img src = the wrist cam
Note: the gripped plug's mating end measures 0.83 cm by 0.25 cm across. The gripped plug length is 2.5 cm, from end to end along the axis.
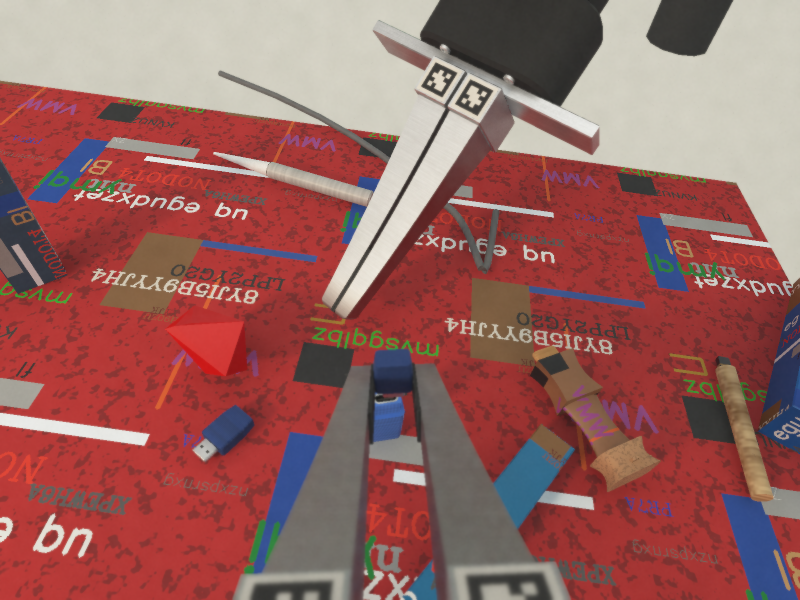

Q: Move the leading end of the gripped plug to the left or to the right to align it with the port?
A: Left

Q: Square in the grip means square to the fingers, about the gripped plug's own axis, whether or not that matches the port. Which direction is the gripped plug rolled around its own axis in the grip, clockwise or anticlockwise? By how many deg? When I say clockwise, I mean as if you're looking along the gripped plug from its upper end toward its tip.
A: Anticlockwise, 2°

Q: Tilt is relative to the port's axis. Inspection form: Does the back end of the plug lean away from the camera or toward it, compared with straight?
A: The back end leans 2° toward the camera.

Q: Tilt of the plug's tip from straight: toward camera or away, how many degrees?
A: Away, 2°

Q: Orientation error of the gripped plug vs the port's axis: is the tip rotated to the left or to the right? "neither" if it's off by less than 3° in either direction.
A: Right

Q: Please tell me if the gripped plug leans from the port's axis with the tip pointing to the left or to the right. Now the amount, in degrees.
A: Right, 5°

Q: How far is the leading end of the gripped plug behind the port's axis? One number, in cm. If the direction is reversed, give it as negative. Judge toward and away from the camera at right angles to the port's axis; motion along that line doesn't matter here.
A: -0.96

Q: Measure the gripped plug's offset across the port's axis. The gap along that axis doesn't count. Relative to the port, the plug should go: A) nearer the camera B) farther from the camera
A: B

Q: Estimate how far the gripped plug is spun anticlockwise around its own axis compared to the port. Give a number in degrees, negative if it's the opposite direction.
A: -8

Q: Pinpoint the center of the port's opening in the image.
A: [385, 397]

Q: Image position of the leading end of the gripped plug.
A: [393, 394]

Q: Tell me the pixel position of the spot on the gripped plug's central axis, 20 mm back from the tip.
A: [392, 365]

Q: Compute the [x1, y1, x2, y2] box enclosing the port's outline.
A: [375, 393, 396, 402]

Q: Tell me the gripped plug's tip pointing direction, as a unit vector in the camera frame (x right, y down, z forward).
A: [0.01, 0.64, 0.77]

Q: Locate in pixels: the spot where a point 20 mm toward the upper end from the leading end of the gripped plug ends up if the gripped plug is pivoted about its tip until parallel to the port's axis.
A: [398, 364]

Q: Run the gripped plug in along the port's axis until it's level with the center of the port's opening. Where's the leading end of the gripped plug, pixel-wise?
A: [390, 419]
